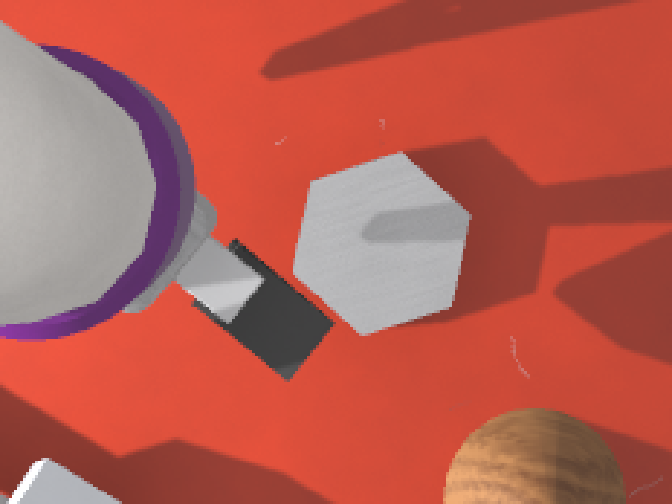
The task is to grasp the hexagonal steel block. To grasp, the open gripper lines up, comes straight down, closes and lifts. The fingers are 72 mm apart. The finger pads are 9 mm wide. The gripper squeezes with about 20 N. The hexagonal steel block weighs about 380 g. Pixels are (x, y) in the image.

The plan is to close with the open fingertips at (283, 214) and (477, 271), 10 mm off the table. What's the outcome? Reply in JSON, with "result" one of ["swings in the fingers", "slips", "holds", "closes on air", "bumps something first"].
{"result": "holds"}
